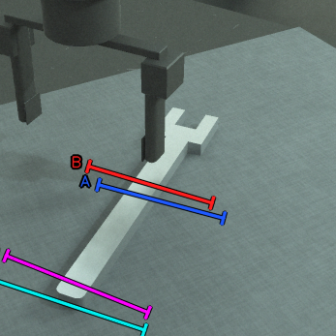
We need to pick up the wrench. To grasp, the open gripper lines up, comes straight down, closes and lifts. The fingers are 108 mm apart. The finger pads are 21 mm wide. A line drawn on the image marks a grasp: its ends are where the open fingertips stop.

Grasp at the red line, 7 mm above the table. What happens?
It's held firmly, and lifts cleanly.
